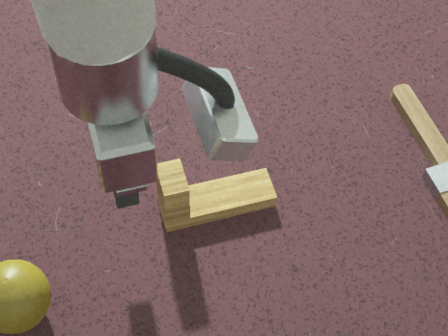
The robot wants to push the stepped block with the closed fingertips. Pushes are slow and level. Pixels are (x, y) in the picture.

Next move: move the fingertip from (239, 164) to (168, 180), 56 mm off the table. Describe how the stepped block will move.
It slides along with almost no turn.
